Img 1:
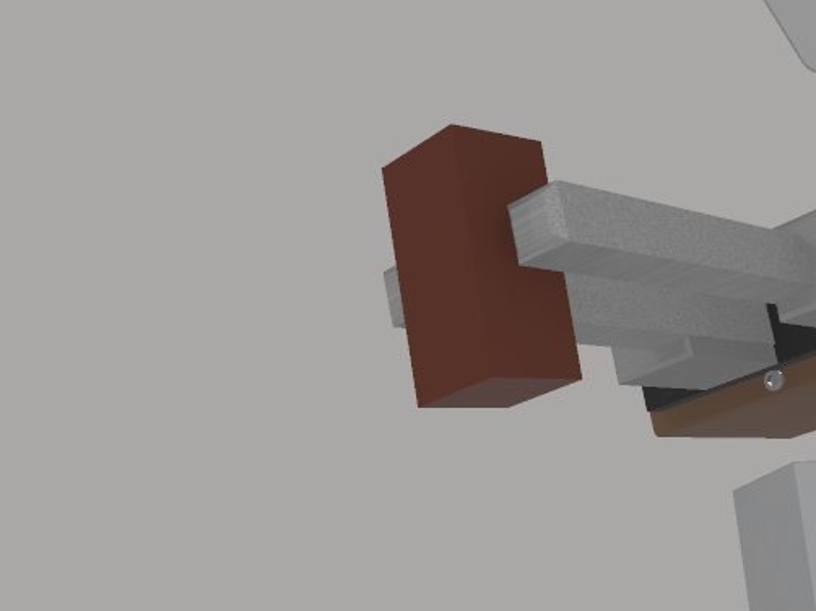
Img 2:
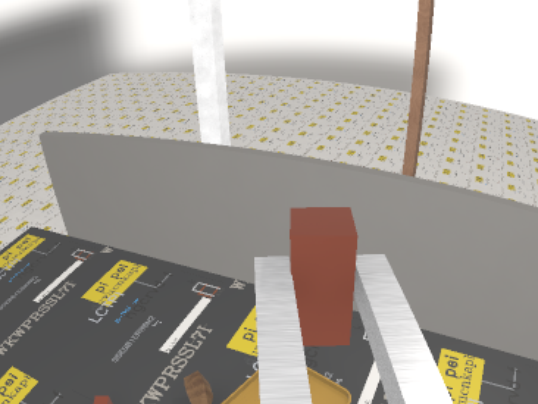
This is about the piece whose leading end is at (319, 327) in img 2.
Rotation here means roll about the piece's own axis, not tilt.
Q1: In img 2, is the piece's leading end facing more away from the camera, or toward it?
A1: away

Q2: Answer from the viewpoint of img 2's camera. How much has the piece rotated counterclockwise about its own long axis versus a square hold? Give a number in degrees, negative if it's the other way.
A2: -5

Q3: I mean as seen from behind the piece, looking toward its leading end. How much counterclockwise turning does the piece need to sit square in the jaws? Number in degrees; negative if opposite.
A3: +5

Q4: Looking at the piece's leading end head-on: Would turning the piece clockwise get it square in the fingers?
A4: yes

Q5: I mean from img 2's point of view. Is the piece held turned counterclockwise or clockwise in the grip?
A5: clockwise
